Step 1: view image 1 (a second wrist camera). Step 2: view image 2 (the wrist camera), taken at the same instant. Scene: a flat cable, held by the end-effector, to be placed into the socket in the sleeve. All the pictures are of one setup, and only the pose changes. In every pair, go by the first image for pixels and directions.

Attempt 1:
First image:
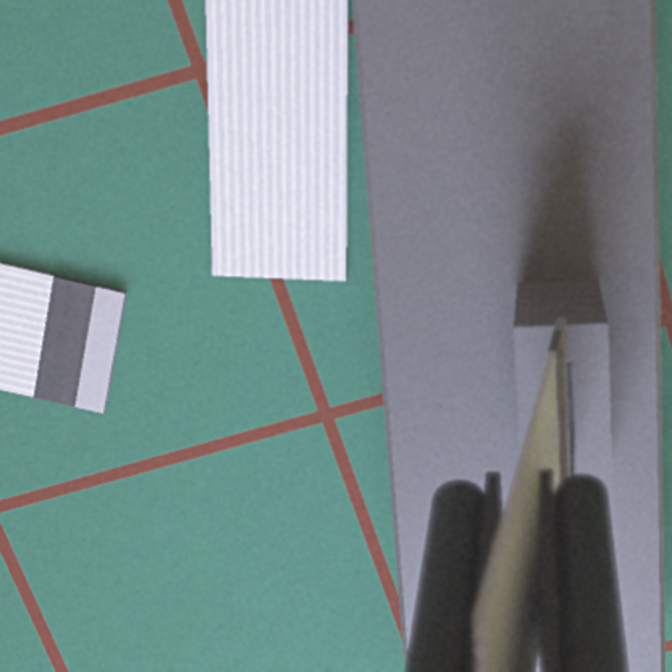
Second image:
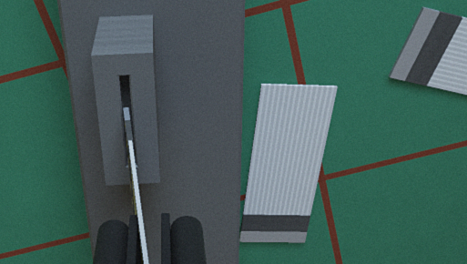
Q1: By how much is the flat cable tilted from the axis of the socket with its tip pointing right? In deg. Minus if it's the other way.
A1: 7
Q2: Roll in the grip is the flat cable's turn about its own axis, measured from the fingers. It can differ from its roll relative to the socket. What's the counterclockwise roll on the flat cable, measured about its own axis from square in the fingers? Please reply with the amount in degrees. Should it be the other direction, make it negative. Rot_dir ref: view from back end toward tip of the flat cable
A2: 0

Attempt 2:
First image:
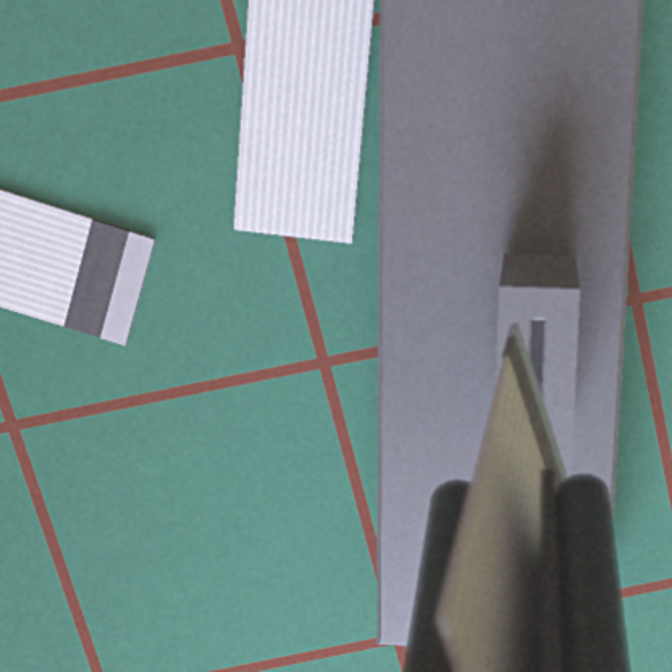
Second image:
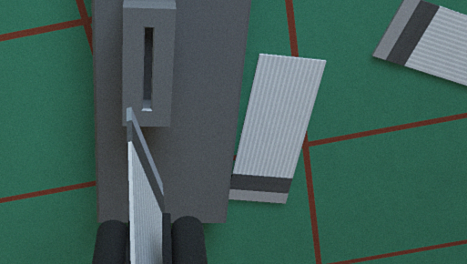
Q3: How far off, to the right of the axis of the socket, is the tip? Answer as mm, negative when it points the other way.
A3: 0.4
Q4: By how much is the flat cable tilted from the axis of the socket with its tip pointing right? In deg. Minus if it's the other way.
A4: 3
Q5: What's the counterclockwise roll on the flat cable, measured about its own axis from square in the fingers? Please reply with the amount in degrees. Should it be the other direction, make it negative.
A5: 15

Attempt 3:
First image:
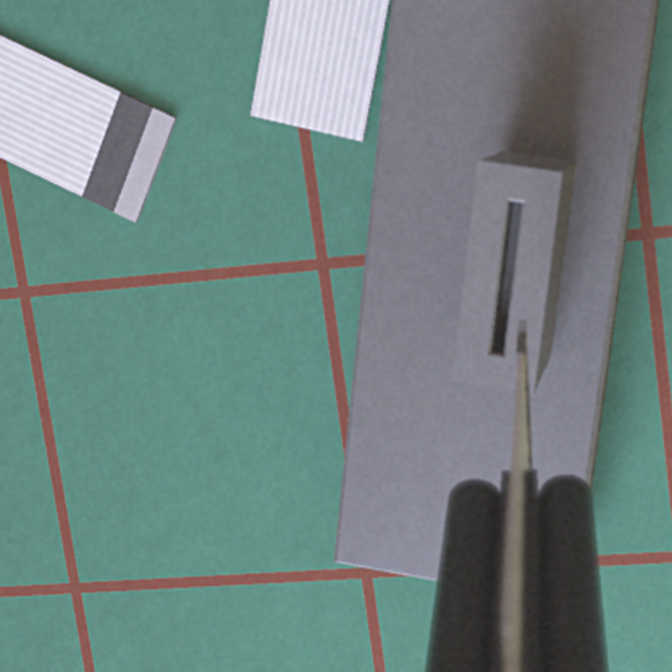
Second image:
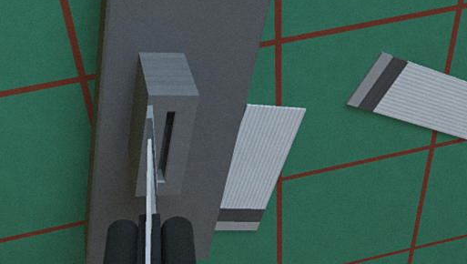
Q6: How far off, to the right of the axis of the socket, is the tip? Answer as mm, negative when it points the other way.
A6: 4.3
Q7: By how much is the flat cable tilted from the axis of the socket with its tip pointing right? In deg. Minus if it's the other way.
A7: -8
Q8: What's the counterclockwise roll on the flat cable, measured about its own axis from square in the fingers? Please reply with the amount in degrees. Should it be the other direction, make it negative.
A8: 0
